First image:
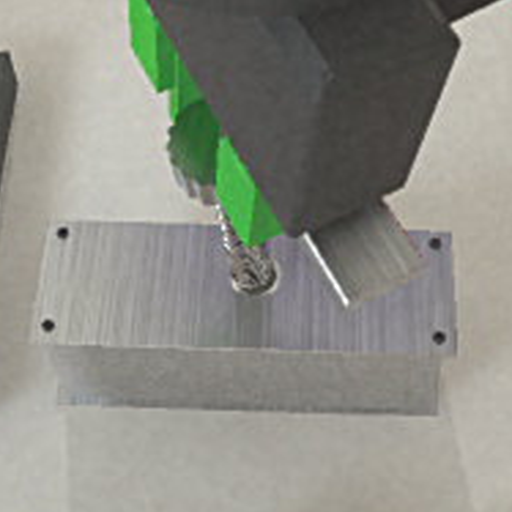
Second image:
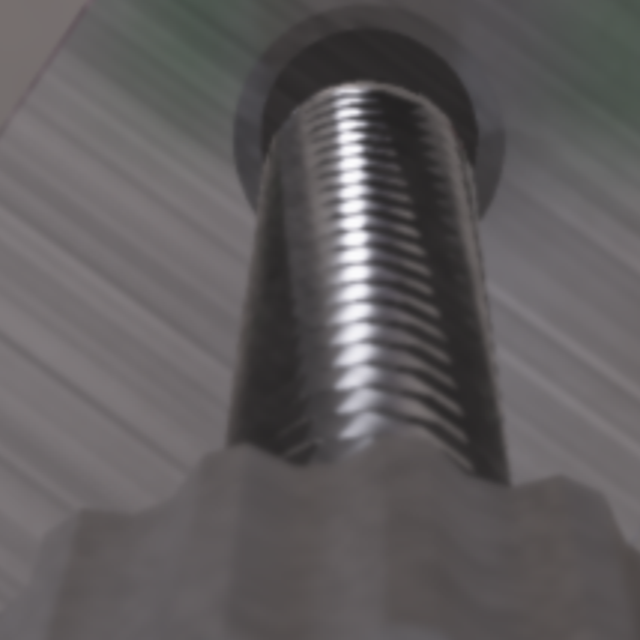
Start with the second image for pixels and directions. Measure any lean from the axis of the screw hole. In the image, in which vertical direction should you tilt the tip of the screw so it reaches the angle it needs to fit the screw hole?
Down

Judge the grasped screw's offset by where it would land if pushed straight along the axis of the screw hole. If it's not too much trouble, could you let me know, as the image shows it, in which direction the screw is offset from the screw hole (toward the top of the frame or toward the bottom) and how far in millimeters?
Toward the bottom of the frame, 1.4 mm

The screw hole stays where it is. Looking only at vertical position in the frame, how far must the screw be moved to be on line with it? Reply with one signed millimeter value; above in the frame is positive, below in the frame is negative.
+1.4 mm

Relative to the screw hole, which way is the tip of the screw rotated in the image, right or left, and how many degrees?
Left, 2 degrees

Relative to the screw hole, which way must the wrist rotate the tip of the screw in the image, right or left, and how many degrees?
Right, 2 degrees
